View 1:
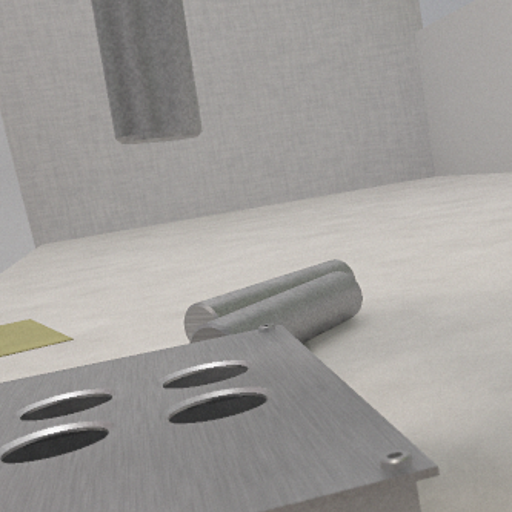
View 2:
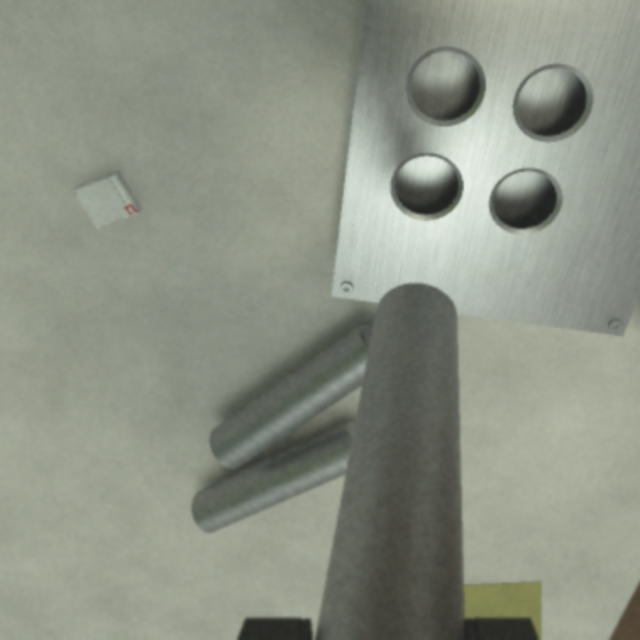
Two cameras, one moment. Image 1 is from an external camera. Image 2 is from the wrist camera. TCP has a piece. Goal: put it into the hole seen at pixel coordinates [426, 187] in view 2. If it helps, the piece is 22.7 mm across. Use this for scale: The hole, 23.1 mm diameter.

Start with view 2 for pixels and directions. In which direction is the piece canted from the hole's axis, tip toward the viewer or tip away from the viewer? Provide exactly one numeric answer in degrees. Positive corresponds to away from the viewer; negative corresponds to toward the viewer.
0
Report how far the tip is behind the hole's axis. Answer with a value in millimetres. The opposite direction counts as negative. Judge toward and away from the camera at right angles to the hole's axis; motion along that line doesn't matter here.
+12.0
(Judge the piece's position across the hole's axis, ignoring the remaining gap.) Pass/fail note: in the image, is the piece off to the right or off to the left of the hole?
Off to the left
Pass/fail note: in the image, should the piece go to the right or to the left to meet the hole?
To the right
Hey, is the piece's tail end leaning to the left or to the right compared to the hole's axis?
left
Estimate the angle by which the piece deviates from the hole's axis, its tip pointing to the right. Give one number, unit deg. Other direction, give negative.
+3
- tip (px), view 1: (160, 139)
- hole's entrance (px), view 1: (205, 373)
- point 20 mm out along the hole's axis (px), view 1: (189, 301)
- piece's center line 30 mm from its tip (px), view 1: (140, 21)
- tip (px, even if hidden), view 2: (416, 314)
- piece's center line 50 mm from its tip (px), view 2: (405, 452)
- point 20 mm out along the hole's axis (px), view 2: (428, 211)
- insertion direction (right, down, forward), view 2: [0.03, -0.48, 0.88]
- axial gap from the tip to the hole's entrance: 62.4 mm
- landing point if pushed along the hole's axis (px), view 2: (415, 218)
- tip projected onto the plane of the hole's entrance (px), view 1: (209, 363)
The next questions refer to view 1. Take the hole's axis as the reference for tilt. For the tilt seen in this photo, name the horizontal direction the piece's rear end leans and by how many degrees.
Right, 3°
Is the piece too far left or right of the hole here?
right
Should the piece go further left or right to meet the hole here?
left
